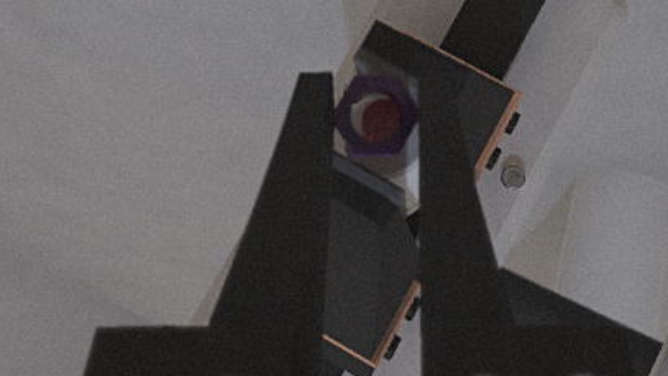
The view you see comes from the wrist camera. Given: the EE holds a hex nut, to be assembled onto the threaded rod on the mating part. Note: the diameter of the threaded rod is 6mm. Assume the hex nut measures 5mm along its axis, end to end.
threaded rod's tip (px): (383, 120)
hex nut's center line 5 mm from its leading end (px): (376, 114)
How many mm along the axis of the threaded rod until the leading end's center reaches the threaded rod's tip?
Hard to tell from nearly end-on: about 0 to 14 mm. A side view would settle it.
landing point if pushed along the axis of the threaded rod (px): (374, 119)
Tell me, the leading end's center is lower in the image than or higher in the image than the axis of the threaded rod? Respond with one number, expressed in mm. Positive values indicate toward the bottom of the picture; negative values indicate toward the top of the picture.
-0.1
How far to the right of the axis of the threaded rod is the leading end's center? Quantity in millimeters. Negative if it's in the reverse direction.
-1.2
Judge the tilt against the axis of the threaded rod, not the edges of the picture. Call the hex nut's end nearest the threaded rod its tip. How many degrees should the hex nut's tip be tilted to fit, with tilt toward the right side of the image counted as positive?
6°
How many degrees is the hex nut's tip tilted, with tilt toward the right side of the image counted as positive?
-6°
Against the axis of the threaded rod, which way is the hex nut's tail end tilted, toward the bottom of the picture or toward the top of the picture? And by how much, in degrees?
down, 6 deg
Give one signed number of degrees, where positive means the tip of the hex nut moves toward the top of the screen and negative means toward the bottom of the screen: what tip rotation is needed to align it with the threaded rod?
-6
